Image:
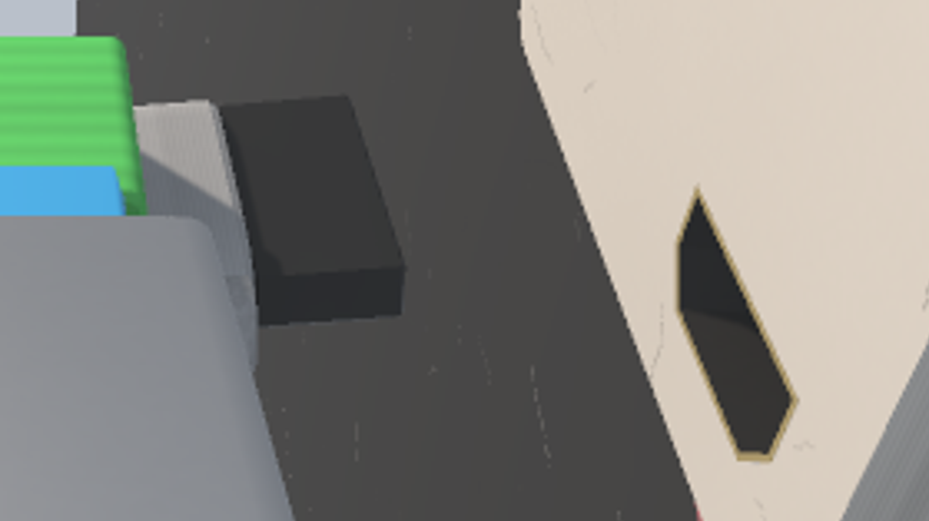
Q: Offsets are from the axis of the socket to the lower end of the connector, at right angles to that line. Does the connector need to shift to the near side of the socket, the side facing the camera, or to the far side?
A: near
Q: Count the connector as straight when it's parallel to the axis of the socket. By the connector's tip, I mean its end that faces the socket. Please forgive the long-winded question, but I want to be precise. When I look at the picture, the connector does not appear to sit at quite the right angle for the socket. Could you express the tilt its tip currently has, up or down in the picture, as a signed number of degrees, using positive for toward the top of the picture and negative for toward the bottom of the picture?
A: +9°
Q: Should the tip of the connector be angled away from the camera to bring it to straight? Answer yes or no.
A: yes
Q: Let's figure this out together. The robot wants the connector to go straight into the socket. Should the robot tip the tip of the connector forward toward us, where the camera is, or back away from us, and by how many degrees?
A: Back away from us, 3 degrees.
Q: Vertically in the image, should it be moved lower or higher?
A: Lower
